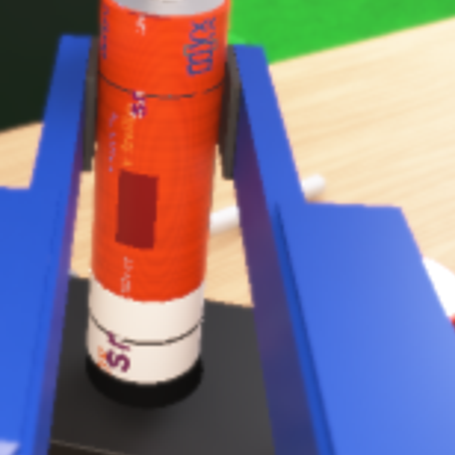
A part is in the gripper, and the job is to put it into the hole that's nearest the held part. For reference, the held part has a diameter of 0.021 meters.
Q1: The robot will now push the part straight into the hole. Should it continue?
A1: Yes. It's lined up and straight, so guide it straight in.
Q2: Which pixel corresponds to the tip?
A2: (143, 344)
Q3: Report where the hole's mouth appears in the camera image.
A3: (144, 365)
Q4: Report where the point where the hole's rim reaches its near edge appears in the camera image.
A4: (141, 408)
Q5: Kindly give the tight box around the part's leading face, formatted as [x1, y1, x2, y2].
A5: [87, 308, 199, 383]
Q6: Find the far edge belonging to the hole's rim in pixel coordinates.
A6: (146, 326)
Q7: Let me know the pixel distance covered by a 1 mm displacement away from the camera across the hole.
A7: 3.6
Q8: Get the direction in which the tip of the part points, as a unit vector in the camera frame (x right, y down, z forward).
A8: [-0.05, 0.93, 0.36]
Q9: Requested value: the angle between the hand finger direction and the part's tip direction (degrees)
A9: 90.0 deg
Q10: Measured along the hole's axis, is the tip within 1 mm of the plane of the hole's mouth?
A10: No
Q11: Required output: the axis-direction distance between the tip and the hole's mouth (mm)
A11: 5.1 mm
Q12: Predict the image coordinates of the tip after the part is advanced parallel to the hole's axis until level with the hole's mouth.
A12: (141, 366)
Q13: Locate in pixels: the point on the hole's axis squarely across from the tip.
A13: (145, 343)
